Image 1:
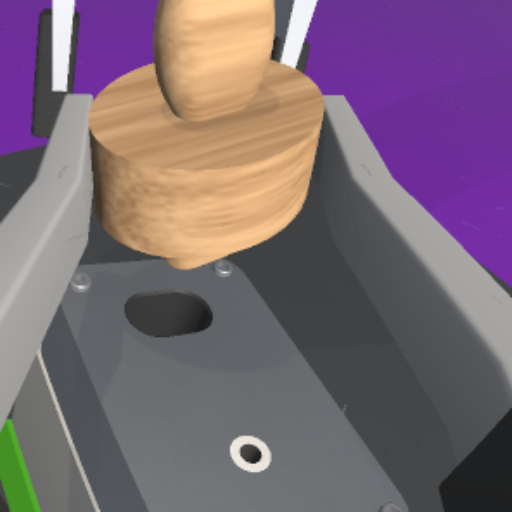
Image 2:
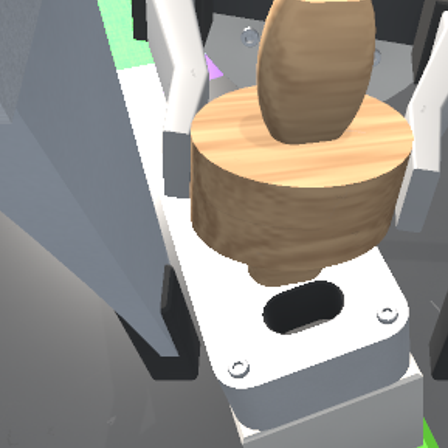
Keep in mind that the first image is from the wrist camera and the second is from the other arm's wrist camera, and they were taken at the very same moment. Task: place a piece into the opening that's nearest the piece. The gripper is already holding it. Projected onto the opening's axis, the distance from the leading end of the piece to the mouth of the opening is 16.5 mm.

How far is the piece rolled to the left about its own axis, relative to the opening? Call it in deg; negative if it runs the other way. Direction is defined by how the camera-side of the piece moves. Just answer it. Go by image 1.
-3
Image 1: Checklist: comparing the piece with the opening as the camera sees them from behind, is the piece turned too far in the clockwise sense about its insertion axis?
No
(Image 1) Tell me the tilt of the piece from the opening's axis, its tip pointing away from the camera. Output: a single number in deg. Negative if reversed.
12
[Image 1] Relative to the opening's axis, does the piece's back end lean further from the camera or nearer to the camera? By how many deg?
12 degrees nearer
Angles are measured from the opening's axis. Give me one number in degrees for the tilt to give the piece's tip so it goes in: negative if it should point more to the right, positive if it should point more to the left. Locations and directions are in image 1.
+12°
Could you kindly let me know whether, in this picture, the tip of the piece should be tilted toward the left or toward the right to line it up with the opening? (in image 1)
The tip should be tilted toward the left.
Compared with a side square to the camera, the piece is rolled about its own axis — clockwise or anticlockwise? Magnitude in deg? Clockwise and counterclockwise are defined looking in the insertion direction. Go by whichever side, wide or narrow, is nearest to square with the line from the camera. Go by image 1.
32 degrees anticlockwise
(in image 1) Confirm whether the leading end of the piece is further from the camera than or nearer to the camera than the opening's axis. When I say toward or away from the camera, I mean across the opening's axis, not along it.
further
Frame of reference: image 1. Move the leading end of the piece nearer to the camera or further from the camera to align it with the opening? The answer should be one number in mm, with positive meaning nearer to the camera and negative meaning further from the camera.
3
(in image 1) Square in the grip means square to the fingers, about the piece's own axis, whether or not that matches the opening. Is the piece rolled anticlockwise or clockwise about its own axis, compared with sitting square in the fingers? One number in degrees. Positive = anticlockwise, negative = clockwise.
25
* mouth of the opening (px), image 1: (169, 312)
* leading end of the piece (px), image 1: (199, 246)
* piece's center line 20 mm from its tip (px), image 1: (205, 167)
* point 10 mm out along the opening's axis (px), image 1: (183, 277)
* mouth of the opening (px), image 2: (303, 306)
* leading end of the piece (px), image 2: (285, 269)
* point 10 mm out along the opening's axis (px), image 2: (296, 279)
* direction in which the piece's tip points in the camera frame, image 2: [-0.14, 0.65, 0.75]
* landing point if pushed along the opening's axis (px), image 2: (297, 315)
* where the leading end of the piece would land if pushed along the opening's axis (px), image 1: (175, 305)
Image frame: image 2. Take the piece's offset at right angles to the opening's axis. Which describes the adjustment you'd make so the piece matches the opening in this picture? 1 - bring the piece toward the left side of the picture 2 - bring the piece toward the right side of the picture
2
